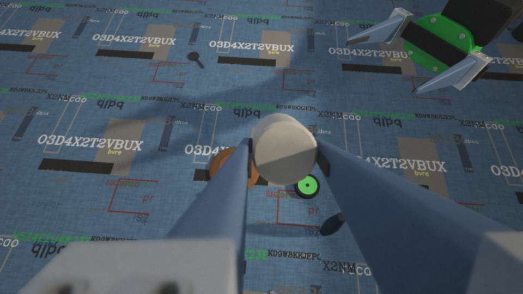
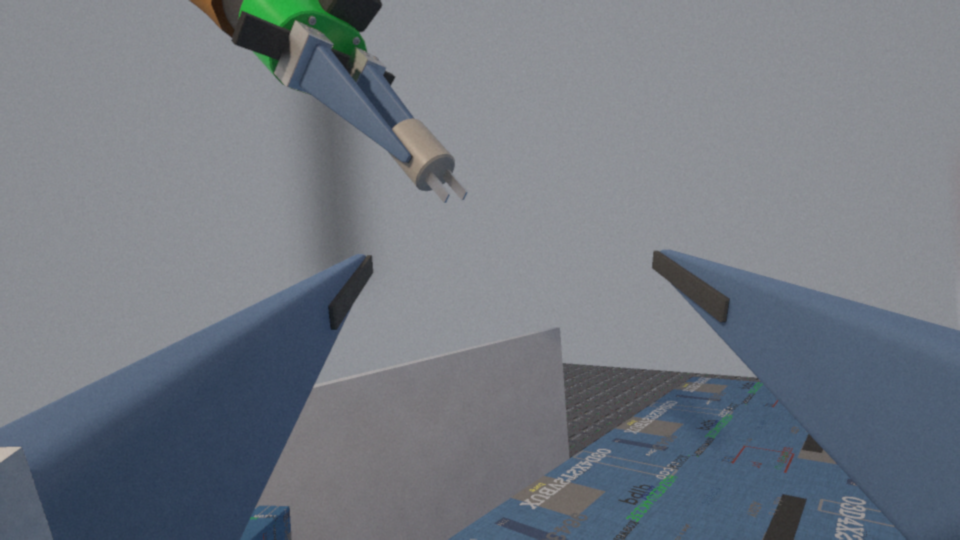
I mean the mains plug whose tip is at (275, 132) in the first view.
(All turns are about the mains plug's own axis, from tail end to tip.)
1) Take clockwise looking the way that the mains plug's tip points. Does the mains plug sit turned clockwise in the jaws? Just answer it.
Yes

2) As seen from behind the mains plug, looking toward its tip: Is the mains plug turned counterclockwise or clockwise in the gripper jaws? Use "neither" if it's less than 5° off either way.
Clockwise

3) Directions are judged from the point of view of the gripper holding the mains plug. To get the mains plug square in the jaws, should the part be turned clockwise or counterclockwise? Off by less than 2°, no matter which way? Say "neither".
Counterclockwise

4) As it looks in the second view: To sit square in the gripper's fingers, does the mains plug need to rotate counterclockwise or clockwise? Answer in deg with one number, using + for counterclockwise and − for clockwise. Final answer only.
-15
